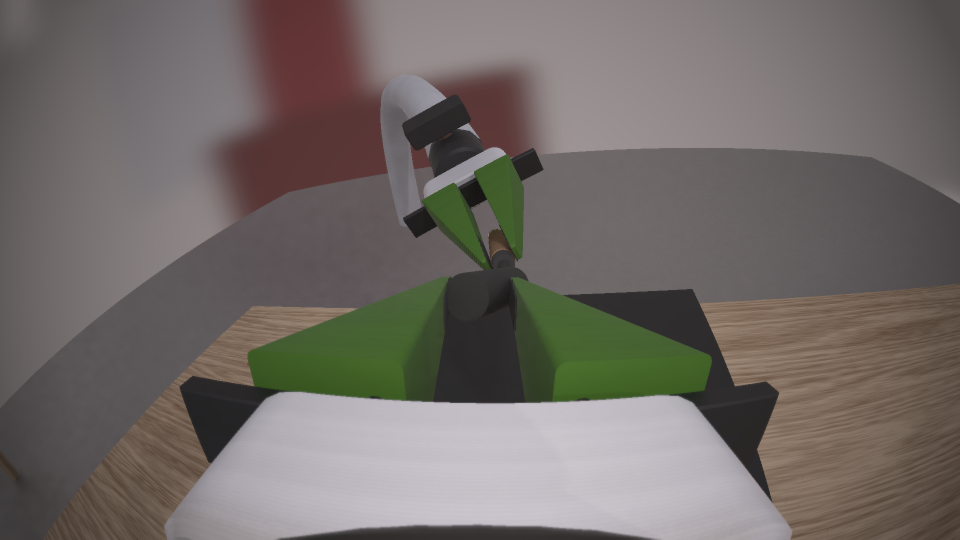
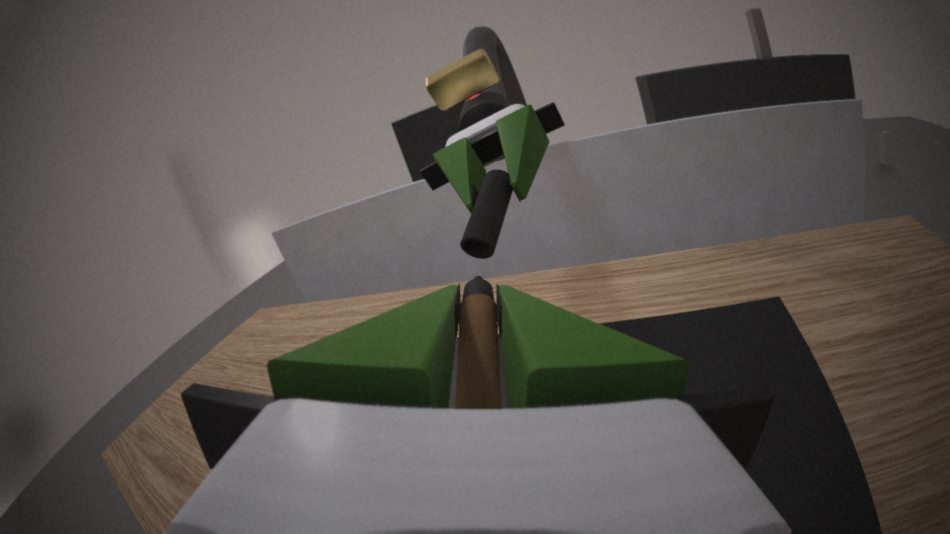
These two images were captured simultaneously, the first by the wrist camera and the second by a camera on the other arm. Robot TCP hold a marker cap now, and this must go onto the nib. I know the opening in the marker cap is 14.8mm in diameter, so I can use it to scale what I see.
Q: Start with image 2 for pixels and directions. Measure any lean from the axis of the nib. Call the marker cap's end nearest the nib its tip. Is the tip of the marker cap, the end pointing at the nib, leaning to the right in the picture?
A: No

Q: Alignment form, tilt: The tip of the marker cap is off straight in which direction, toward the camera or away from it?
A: The tip is off straight by 21° away from the camera.

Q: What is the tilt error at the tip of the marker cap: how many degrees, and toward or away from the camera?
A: 21° away from the camera

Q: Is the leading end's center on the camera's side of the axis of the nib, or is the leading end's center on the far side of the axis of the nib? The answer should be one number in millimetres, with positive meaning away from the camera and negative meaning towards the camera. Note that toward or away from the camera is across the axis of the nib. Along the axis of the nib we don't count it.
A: +2.2

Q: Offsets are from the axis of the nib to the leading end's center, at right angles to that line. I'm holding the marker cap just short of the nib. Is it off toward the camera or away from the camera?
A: It's off away from the camera.

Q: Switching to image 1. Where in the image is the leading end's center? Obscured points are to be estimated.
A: (511, 285)

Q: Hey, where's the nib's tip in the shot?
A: (504, 268)

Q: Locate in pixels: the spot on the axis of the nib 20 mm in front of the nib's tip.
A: (507, 277)

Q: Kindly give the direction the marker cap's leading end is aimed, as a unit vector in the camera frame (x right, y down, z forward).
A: [0.39, -0.05, 0.92]

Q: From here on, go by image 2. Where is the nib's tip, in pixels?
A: (478, 279)

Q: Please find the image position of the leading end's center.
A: (476, 248)

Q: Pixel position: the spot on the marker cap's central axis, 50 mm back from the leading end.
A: (498, 183)

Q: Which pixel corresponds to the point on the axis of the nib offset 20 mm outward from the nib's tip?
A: (478, 254)

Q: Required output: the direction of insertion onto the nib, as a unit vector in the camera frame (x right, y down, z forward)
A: [0.00, 0.60, -0.80]

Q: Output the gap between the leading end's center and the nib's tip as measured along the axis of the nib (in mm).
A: 28.5 mm

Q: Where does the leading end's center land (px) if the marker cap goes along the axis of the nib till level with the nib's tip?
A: (476, 283)

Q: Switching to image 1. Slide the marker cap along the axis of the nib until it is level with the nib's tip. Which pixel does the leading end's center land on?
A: (507, 270)
